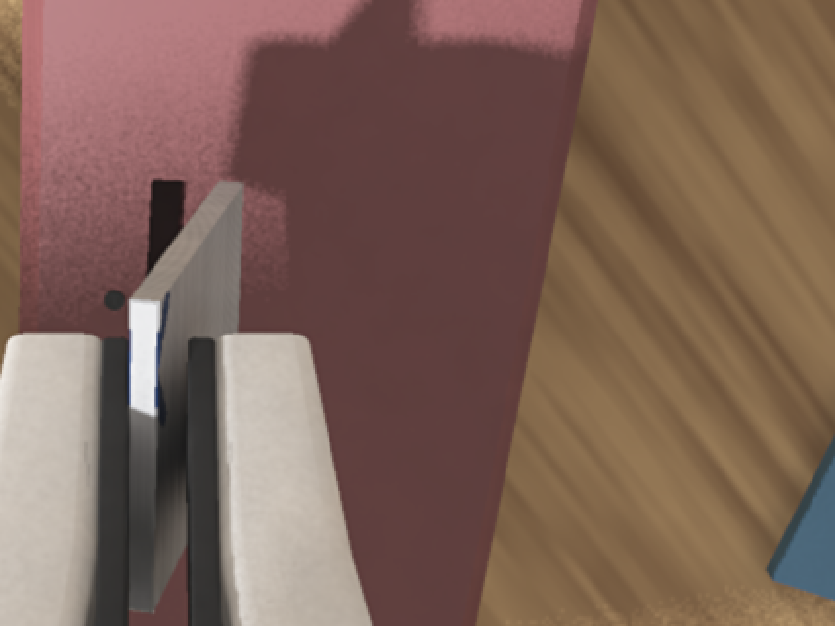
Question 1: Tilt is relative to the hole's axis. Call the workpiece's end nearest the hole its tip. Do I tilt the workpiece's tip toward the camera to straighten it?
Yes.
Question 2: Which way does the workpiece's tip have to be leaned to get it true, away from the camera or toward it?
Toward
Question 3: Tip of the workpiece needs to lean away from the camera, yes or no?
No
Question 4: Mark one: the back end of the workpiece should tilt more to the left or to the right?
right
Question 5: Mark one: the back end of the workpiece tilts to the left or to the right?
left
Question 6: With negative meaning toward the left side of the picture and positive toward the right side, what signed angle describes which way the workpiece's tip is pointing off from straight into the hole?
+12°
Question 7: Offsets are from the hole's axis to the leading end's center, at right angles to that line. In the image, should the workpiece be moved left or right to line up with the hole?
Left
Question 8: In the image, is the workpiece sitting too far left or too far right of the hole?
Right
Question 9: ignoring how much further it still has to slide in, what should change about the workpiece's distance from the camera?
make it farther
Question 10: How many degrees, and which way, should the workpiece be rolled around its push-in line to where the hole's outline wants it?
3° clockwise.
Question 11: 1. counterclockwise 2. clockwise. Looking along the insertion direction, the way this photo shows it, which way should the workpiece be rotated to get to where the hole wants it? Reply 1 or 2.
2
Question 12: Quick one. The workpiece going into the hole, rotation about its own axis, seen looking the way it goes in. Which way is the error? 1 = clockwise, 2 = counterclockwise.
2
